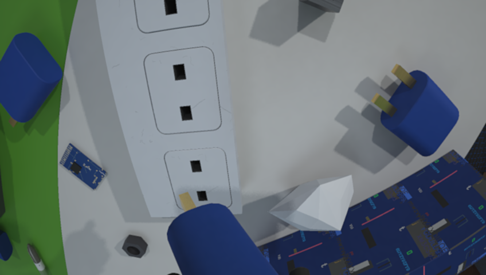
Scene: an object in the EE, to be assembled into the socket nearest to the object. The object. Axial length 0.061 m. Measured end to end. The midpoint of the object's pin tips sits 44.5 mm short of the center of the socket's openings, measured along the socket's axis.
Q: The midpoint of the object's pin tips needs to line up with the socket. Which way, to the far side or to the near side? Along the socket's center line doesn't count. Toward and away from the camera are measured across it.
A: far side

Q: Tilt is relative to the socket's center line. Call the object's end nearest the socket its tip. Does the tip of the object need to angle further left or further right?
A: Further right

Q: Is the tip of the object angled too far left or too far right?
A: Too far left

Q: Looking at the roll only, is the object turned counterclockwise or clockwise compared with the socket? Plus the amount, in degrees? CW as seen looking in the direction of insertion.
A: 0 degrees

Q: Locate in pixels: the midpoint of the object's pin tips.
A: (189, 217)

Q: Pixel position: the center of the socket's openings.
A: (199, 181)

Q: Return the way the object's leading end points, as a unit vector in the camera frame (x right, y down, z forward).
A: [-0.47, -0.41, 0.79]

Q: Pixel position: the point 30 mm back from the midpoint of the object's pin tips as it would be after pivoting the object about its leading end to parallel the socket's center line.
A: (178, 273)

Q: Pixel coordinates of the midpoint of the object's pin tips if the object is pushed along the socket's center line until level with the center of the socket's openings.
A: (200, 162)

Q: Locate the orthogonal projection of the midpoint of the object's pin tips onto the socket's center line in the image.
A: (188, 237)
